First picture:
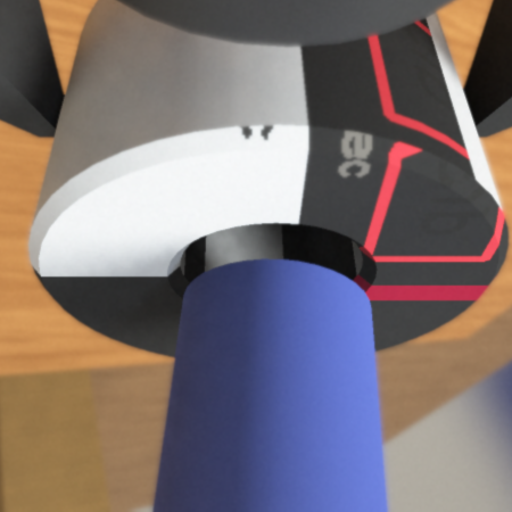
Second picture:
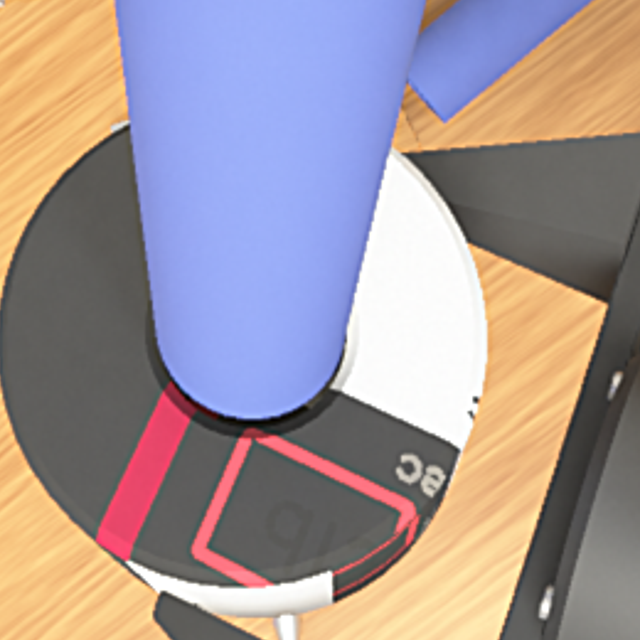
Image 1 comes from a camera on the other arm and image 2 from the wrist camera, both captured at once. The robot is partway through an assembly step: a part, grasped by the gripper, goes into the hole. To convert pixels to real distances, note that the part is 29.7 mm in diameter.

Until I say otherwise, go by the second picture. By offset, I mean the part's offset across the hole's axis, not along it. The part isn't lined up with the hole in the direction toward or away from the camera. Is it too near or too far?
Too near
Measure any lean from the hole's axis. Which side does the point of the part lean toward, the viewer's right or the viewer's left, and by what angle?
The viewer's left, 5°
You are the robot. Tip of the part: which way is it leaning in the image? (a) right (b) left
b
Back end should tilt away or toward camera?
toward
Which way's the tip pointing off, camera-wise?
Toward the camera.
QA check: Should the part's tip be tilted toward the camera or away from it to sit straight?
The tip should be tilted 2° away from the camera.
